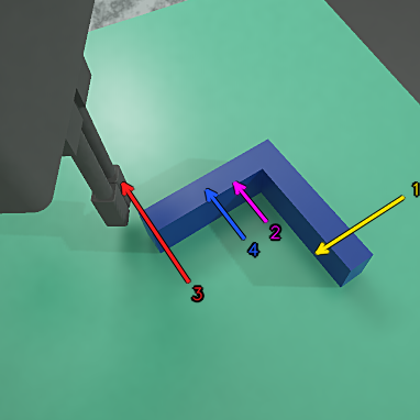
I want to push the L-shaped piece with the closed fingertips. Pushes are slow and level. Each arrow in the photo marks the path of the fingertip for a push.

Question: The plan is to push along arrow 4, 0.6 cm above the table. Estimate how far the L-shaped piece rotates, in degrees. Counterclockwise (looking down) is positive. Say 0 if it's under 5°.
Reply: -16
